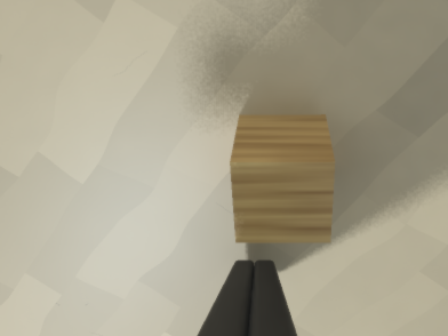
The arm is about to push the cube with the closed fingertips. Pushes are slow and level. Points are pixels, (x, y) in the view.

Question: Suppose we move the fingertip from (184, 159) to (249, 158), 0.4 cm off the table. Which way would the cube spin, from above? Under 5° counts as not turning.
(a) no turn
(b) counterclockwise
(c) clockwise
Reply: a
